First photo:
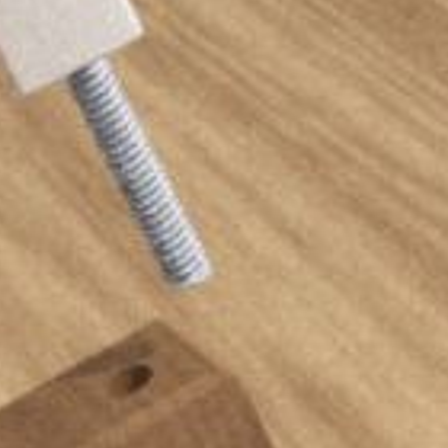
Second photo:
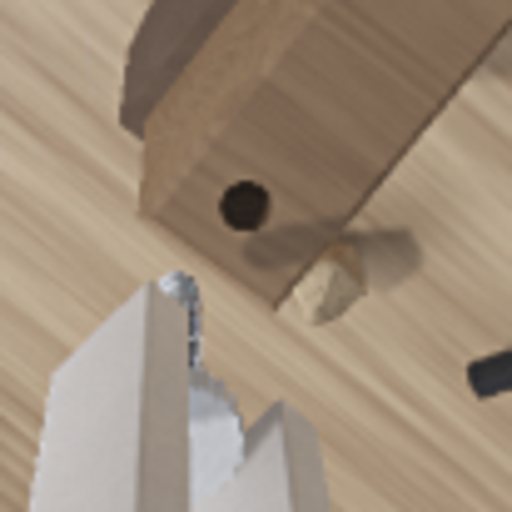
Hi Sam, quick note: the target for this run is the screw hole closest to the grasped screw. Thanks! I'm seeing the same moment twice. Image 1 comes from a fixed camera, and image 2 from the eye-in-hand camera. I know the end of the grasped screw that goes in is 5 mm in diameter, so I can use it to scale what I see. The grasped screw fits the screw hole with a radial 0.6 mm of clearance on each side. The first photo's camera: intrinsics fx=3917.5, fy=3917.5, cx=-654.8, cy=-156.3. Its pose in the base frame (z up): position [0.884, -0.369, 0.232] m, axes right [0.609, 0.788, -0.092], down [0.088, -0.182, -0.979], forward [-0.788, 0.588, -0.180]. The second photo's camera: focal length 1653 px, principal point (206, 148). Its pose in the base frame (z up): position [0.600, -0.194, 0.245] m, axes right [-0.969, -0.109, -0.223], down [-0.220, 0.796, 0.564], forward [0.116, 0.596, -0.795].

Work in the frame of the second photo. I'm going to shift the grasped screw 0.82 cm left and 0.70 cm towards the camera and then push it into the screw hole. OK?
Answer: Not yet. That move goes the wrong way. Shift the grasped screw 0.82 cm right and 0.70 cm towards the camera. Then guide it straight in.
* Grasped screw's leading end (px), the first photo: (190, 277)
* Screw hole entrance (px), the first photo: (125, 382)
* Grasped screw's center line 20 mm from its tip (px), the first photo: (107, 114)
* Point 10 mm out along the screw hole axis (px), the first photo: (85, 302)
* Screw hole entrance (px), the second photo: (246, 206)
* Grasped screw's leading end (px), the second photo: (178, 290)
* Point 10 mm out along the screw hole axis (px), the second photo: (249, 236)
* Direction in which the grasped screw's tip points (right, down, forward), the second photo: [-0.02, -0.30, 0.96]
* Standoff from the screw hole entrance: 0.73 cm
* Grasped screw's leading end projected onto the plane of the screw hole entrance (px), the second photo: (178, 267)
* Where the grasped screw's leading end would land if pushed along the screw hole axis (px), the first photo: (220, 336)

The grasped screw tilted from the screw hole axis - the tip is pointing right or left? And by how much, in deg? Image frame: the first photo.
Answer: 0°

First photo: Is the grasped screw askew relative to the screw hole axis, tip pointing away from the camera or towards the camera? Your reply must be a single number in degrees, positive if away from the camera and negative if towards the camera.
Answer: 0
